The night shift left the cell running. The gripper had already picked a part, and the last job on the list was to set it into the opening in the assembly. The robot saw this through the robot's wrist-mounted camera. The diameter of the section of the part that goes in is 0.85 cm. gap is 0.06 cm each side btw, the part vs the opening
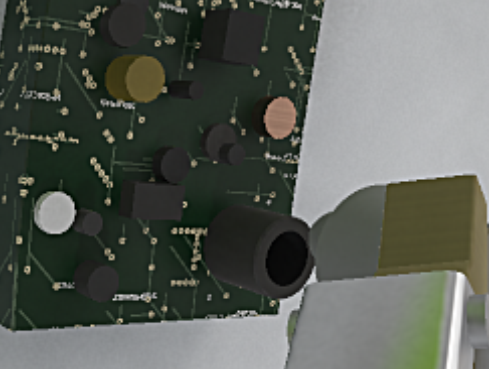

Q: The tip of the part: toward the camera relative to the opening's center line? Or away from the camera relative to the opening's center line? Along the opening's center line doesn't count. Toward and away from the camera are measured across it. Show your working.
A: Tip at (327, 236), opening at (287, 258)
Gap along the axis ≈ 15.6 mm
Pushed straight in, it lands at (262, 220)
Its miss has a component of 33.7 px toward the camera
Scale that way ≈ 4.35 px/mm
Offset = 33.7 / 4.35 = 7.7 mm
Final answer: Toward

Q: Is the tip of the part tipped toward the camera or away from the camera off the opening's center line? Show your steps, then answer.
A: If it were straight, the part would be seen about 45° from end-on
It's seen about 33° from end-on
Its back end leans 45 - 33 = 12° toward the camera, so its tip points away from the camera
Final answer: Away

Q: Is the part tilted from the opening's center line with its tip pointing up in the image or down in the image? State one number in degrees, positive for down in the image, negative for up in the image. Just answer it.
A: -4
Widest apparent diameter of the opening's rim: 56 px
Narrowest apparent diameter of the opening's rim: 40 px
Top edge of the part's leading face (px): (333, 215)
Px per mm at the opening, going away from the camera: 4.2
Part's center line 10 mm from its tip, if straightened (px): (374, 247)
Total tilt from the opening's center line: 13 deg
